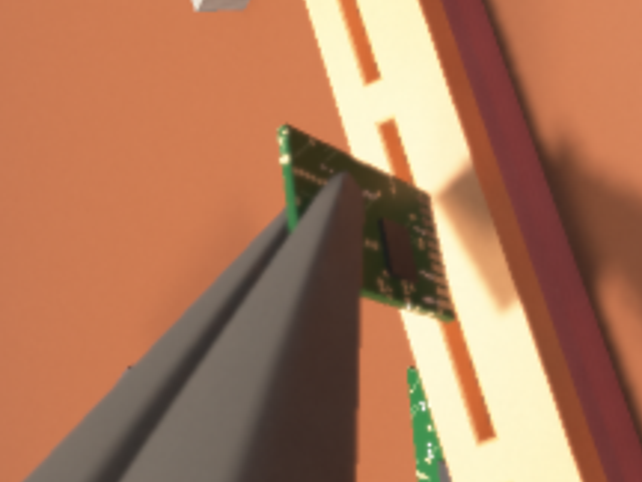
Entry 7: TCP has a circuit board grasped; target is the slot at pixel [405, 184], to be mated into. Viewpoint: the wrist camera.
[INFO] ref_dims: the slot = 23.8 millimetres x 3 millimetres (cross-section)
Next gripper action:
Tilt the circuit board's tail end 14° down in the image and 13° closer to the camera, pivoting on its leading end. Roll it 3° clockwise, as seen from its tail end. Move the circuit board 11 mm up in the image and 9 mm farther from the camera. Then push it straight in.
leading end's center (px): [439, 255]
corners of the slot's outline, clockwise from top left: [377, 123], [392, 116], [435, 248], [419, 255]
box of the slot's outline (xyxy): [377, 116, 435, 255]
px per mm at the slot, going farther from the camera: 5.4
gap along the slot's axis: 5 mm
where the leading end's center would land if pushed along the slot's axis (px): [452, 255]
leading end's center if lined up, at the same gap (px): [391, 183]
